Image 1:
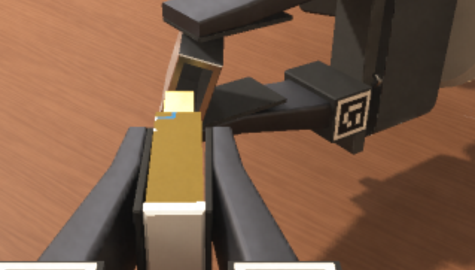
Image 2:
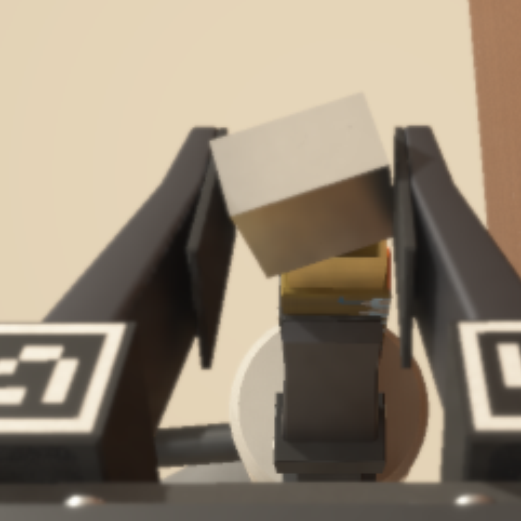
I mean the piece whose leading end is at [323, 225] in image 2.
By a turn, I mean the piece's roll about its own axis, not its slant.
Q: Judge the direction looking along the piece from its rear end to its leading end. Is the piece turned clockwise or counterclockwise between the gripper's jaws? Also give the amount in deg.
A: counterclockwise, 17 degrees
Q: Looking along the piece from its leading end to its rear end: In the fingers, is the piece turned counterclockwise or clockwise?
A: clockwise
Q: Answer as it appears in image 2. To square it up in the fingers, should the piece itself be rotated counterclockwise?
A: no
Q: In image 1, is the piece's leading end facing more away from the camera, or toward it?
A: toward
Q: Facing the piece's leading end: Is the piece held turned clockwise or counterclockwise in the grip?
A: clockwise
